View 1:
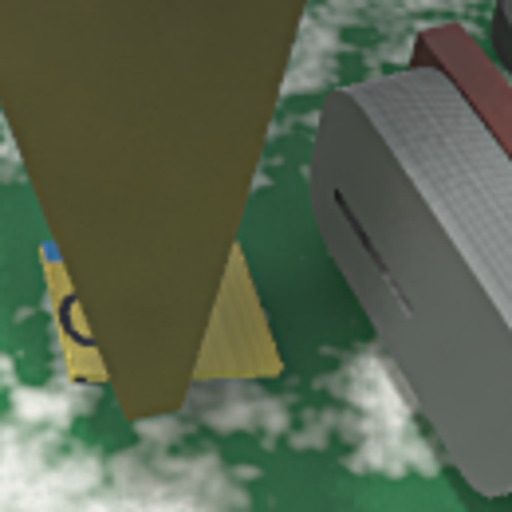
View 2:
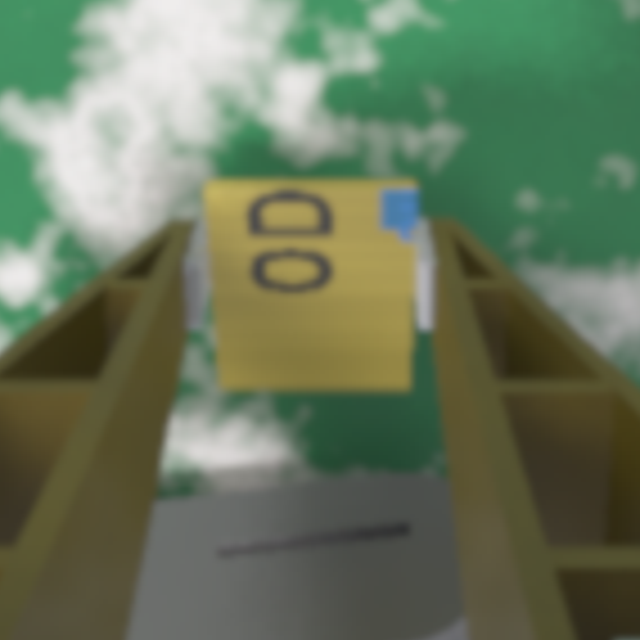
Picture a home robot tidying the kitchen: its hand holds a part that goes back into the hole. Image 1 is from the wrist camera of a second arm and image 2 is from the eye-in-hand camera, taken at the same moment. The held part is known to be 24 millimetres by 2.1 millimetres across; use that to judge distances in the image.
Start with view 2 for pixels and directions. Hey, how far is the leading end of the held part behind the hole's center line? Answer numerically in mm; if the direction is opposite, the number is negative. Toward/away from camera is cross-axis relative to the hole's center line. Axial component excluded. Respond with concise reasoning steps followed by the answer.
View 2: leading end at (314, 384), hole at (313, 540)
View 1: leading end at (258, 307), hole at (372, 251)
Let g be the gap along the axis, d the offset away from view 2's camera, and s the offset to the right in view 2
s ≈ 3.9 mm
In view 2 it looks 18.6 mm out along the axis: 0.8 g + 0.6 d - 0.01 s = 18.6
In view 1 it looks 2.8 mm across the axis (down is positive): 0.65 d - 0.76 s = 2.8
Solving: g = 16.6 mm, d = 8.9 mm
Answer: 8.9

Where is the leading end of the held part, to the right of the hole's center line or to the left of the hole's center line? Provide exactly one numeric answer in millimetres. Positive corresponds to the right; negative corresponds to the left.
3.9

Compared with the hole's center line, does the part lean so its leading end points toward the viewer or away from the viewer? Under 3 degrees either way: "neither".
Away

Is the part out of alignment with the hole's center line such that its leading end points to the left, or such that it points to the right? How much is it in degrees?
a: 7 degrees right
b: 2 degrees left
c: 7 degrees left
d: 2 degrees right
c

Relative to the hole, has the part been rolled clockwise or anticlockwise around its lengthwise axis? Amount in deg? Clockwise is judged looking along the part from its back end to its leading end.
0 degrees
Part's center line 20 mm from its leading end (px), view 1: (134, 309)
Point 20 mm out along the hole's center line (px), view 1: (251, 290)
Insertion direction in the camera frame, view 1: [0.93, -0.26, 0.26]
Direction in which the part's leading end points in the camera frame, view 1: [0.94, 0.02, 0.35]
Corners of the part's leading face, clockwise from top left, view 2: (220, 378), (408, 378), (409, 390), (219, 390)
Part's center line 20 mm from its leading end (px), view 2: (312, 265)
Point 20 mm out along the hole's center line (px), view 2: (286, 404)
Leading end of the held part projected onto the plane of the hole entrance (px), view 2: (334, 493)
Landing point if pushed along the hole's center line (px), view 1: (354, 276)
